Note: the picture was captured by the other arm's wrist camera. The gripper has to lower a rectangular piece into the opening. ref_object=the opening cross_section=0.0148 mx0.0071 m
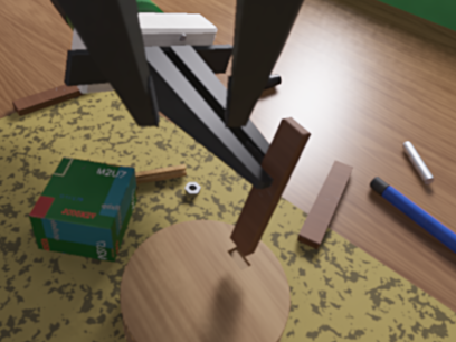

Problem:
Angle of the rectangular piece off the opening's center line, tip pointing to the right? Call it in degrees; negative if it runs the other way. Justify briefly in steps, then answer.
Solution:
Tip at [241, 246]
50 mm back along its center line: [271, 179]
If it were straight, that would be at [252, 185]
The difference has a component of 18.0 px to the right
At about 2.03 px/mm, that's 18.0 / 2.03 = 8.9 mm
Its top leans asin(8.9 / 50) = 10° that way, so its tip points to the left
=> -10
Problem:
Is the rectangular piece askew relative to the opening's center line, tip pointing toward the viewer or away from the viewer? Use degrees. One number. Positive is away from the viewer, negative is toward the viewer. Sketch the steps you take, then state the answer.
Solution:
If it were straight, the rectangular piece would be seen about 37° from end-on
It's seen about 46° from end-on
Its top leans 46 - 37 = 9° away from the viewer, so its tip points toward the viewer
=> -9
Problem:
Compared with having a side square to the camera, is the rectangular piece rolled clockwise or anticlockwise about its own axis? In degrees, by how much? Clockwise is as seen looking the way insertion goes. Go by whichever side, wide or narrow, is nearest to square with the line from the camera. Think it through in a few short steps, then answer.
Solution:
Across its tip, its midline runs from [234, 237] to [248, 254]
Square to the camera, that would run from [230, 240] to [252, 251]
So it's rolled about 33° clockwise
=> clockwise, 33°
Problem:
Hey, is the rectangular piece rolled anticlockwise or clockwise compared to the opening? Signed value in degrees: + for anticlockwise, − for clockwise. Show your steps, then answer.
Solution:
Across its tip, its midline runs from [234, 237] to [248, 254]
Matched to the opening, that would run from [234, 237] to [248, 255]
So it's rolled about 2° anticlockwise
=> +2
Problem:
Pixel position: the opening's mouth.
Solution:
[239, 258]
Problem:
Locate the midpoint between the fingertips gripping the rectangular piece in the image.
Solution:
[277, 182]
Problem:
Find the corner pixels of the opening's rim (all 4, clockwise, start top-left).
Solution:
[226, 251], [236, 246], [251, 265], [241, 270]
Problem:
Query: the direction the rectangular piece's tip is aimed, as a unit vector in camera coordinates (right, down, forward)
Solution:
[-0.27, 0.80, 0.54]
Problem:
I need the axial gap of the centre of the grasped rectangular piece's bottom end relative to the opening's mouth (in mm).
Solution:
11.5 mm
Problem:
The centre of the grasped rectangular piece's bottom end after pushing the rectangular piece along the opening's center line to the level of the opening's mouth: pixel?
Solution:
[239, 258]
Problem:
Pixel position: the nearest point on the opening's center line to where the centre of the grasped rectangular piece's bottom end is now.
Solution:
[241, 246]
